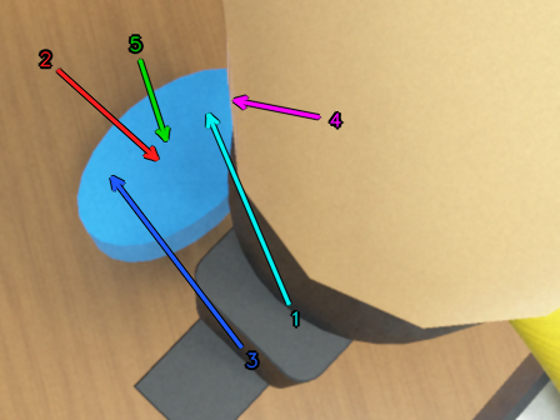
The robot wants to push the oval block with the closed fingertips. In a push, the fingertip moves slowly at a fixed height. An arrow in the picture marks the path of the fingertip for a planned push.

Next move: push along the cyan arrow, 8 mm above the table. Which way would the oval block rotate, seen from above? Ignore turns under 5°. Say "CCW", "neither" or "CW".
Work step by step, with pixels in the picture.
The push goes from [288, 303] to [208, 115].
In the picture, it goes mostly up.
The center of mass is at [176, 169]. Projected to the push's height, it's at [176, 176].
The push's line passes right of the center of mass.
Pushing up, right of the center of mass, turns it counterclockwise.
Answer: CCW
